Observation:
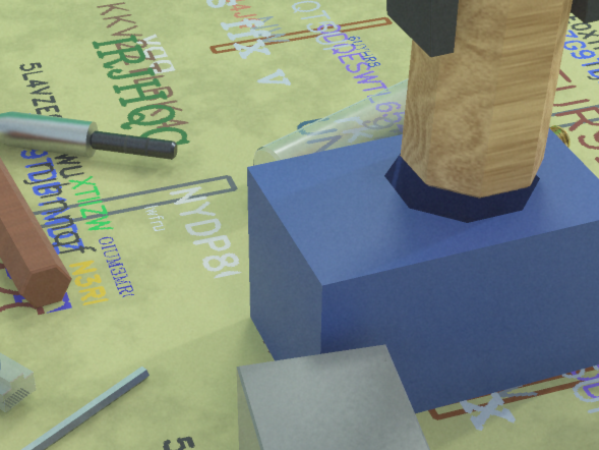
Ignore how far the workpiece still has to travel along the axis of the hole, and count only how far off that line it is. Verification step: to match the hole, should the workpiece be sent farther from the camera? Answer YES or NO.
NO
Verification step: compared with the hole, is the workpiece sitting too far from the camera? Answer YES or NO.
YES
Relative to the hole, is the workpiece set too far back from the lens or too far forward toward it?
Too far back from the lens, 1.5 mm.
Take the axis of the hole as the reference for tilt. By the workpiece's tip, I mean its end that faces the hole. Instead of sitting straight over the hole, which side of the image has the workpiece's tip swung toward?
Left
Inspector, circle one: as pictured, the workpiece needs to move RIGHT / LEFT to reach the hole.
Left
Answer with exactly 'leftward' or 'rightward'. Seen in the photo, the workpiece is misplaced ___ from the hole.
rightward
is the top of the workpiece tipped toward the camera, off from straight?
no
